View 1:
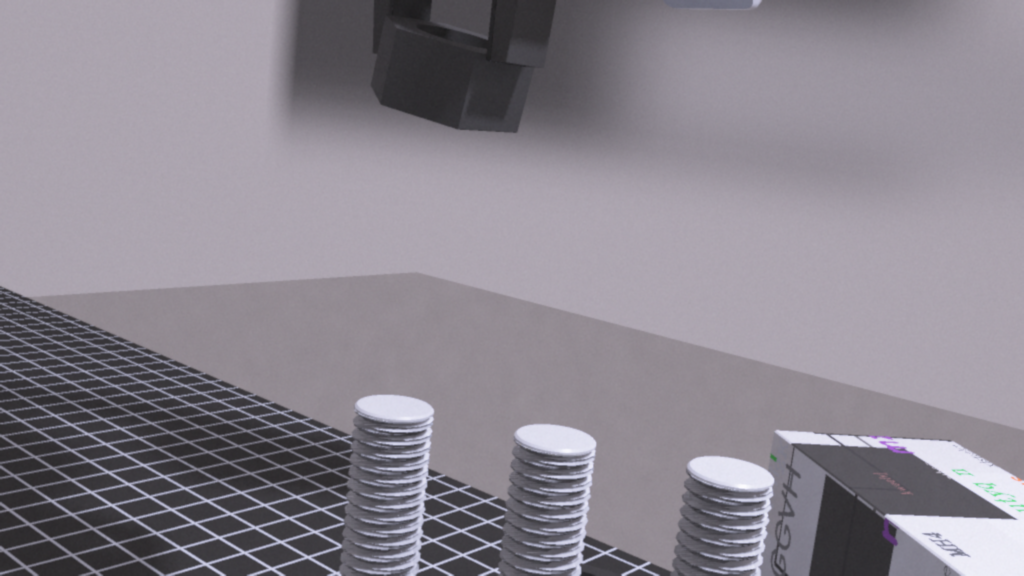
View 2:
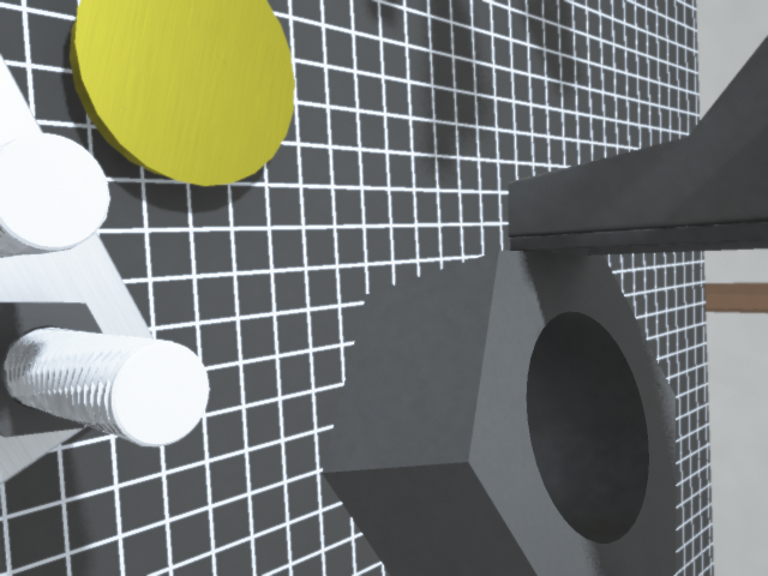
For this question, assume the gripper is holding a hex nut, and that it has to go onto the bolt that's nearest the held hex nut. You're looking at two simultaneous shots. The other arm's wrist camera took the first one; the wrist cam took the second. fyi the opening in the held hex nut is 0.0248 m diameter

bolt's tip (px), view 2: (164, 394)
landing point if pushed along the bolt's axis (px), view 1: (413, 407)
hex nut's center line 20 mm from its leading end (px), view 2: (590, 423)
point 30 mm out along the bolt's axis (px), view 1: (404, 305)
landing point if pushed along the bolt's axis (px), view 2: (147, 377)
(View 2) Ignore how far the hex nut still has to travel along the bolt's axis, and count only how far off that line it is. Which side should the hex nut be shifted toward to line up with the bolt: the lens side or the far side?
the far side
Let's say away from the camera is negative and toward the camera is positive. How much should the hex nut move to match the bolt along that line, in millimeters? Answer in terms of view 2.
-5 mm
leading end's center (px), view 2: (451, 438)
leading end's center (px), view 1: (442, 109)
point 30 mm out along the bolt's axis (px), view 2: (238, 411)
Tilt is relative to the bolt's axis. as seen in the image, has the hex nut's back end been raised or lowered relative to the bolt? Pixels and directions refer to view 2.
it's been raised.
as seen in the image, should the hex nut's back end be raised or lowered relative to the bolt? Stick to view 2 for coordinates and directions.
it should be lowered.
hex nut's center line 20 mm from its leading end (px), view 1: (459, 38)
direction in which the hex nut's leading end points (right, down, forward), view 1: [-0.25, 0.91, 0.33]
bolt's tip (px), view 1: (394, 405)
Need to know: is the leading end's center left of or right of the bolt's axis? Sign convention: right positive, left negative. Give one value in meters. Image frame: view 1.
0.006
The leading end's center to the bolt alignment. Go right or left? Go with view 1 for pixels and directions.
left
